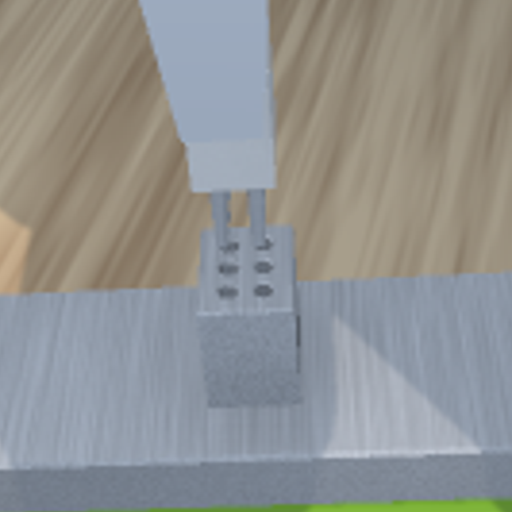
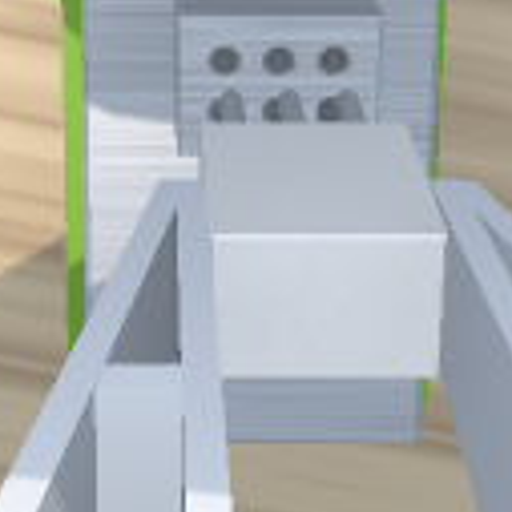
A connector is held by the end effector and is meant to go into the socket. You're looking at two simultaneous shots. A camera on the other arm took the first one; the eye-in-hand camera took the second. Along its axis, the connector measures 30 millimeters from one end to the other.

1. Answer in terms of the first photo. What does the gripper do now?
It's lined up and straight, so guide it straight in.
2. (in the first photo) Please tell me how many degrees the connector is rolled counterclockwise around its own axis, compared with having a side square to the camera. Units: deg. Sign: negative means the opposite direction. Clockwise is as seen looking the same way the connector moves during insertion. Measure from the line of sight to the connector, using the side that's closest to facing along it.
-4
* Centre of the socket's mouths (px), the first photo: (246, 266)
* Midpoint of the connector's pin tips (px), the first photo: (241, 219)
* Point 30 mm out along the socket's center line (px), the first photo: (229, 97)
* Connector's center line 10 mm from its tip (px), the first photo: (235, 163)
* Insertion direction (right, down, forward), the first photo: [0.09, 0.75, 0.66]
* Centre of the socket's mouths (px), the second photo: (278, 87)
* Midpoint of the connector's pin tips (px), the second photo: (288, 126)
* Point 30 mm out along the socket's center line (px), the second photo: (309, 243)
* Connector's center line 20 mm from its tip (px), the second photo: (311, 236)
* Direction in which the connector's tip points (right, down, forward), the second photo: [0.01, -0.26, 0.97]
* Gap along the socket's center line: 9 mm
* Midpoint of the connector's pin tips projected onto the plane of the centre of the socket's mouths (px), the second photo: (280, 87)
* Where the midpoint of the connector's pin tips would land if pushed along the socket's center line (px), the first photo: (246, 265)
